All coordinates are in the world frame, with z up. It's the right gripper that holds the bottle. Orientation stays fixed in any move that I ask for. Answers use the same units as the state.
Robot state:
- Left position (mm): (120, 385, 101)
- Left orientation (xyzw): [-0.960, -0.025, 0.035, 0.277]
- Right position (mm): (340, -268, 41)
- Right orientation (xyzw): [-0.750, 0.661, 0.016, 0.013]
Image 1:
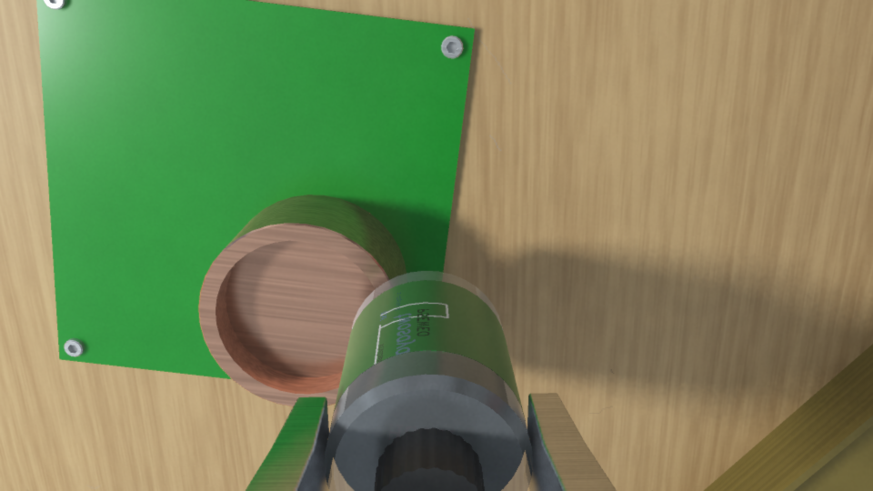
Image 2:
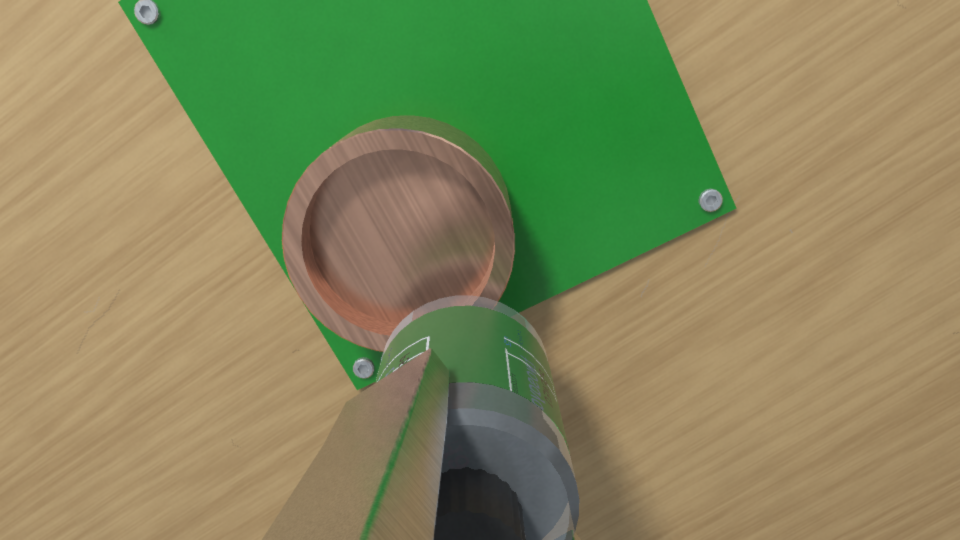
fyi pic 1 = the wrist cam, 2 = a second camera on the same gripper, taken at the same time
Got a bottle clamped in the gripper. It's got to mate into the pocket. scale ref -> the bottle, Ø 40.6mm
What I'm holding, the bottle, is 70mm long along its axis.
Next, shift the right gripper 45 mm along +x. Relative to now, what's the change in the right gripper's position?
(45, 0, 0)
